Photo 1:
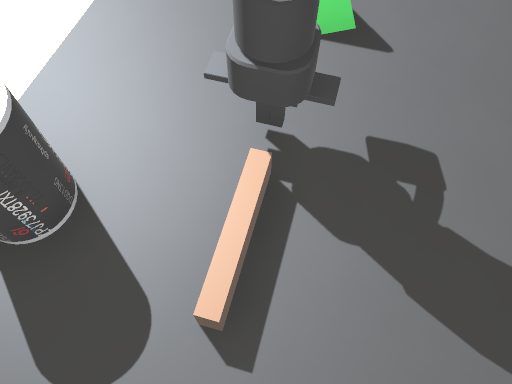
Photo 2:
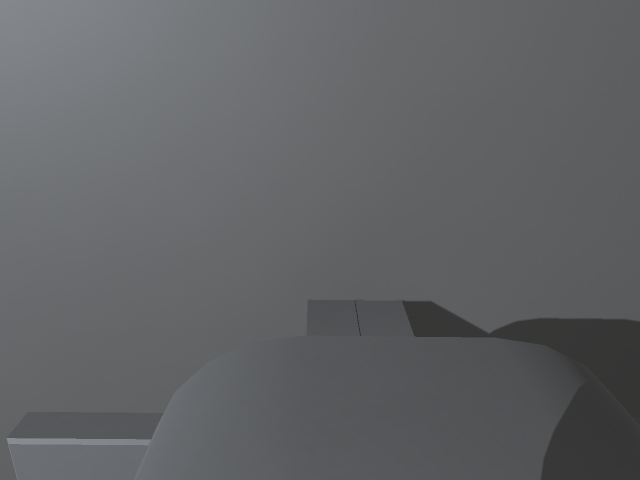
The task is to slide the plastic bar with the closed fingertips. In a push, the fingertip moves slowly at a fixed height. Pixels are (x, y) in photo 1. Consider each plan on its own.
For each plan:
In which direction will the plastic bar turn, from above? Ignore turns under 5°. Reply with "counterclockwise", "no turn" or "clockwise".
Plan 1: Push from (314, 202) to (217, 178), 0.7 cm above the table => counterclockwise
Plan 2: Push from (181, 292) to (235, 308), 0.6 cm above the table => counterclockwise
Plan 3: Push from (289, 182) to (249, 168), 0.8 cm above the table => counterclockwise
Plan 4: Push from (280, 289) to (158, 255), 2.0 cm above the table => clockwise
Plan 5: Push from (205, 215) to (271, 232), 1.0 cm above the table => clockwise
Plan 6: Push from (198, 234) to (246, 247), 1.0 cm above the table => counterclockwise
